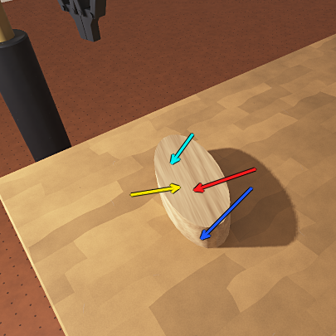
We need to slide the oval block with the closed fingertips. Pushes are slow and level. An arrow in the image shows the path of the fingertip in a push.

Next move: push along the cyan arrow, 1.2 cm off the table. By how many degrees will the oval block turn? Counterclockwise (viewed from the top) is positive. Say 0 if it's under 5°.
14

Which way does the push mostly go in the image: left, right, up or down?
down

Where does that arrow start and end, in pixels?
From (192, 134) to (172, 162)
